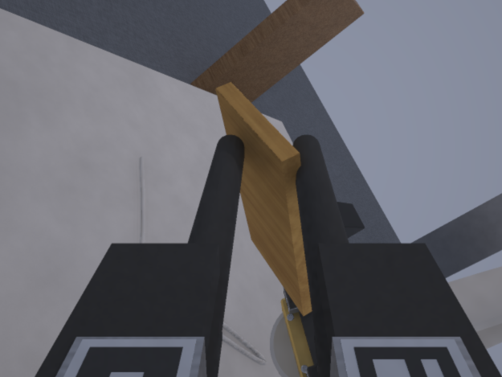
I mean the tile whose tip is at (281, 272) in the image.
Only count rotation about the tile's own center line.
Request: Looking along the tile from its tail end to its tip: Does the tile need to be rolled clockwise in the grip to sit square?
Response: Yes

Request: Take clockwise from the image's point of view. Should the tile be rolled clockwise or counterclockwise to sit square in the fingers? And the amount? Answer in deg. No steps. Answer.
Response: Clockwise, 29°

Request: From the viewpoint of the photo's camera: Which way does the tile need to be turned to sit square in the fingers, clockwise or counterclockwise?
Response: Clockwise
